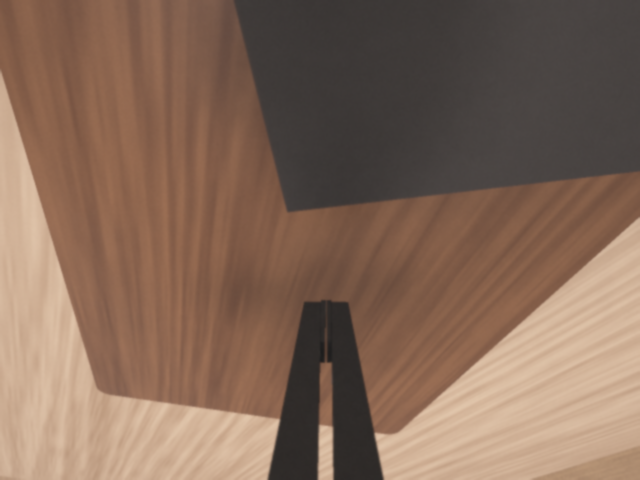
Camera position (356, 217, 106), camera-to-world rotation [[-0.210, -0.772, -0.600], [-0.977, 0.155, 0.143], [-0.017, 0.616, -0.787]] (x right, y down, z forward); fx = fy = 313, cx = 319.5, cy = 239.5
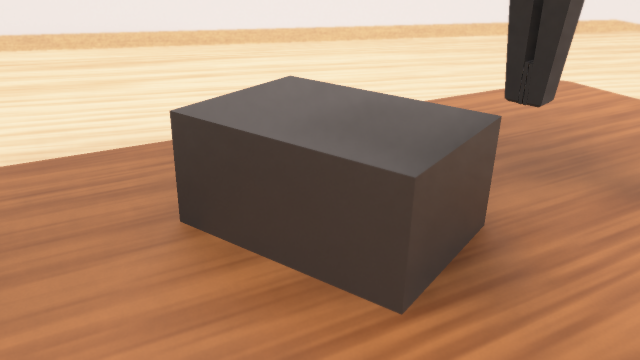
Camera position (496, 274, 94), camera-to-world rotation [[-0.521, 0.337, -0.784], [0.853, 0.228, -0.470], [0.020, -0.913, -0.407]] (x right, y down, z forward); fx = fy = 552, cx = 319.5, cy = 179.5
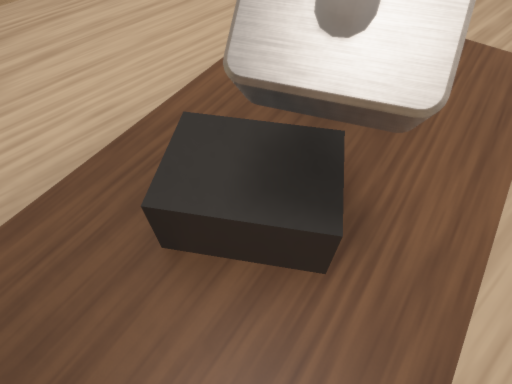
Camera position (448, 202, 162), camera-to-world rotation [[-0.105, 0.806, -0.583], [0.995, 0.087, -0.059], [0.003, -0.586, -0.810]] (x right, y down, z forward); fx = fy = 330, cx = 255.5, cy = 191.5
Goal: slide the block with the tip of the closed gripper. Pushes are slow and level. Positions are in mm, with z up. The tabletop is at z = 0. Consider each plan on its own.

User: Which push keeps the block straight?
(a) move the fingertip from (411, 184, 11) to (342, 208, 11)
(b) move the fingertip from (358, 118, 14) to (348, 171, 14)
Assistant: (b)

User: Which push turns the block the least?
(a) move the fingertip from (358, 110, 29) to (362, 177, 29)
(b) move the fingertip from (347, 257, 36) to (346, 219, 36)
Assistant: (b)

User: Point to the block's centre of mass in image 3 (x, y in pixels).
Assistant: (252, 190)
